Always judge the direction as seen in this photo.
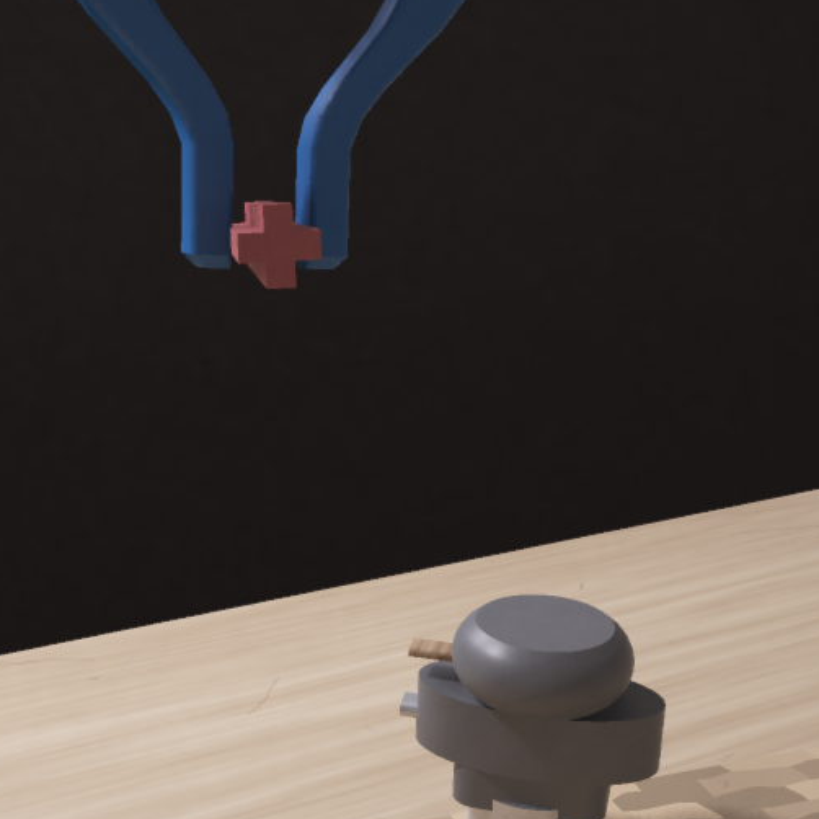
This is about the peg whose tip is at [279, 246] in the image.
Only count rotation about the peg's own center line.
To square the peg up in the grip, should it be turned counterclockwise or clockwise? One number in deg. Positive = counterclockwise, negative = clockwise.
-4
